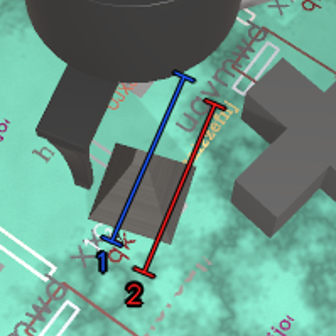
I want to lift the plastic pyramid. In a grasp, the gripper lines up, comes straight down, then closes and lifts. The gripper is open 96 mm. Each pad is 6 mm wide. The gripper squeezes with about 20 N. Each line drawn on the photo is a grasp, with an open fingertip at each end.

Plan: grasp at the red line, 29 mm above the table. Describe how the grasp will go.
The fingers miss it, and close on air.
